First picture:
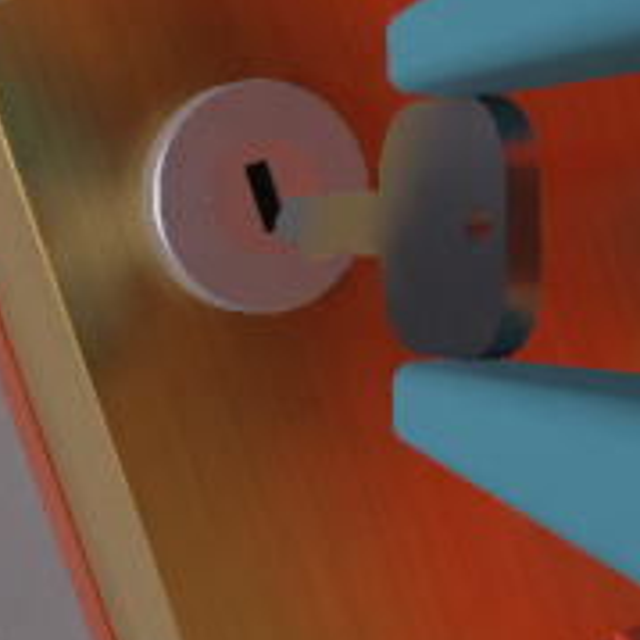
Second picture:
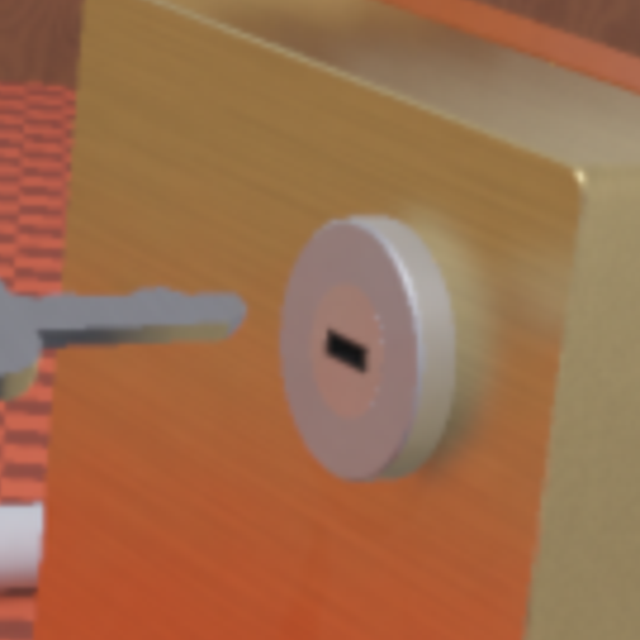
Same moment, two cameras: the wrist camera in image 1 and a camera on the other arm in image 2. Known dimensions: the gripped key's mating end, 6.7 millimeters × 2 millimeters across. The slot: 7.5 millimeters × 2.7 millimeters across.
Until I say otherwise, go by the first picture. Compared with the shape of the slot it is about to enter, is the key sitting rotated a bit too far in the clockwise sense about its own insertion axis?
Yes

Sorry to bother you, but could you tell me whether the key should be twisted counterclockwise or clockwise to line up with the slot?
Counterclockwise

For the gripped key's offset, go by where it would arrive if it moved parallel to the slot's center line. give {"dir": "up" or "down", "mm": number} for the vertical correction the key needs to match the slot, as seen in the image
{"dir": "up", "mm": 3.8}

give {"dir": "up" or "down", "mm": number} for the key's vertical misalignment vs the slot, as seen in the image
{"dir": "down", "mm": 3.8}

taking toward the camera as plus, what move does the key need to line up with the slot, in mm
-2.7 mm
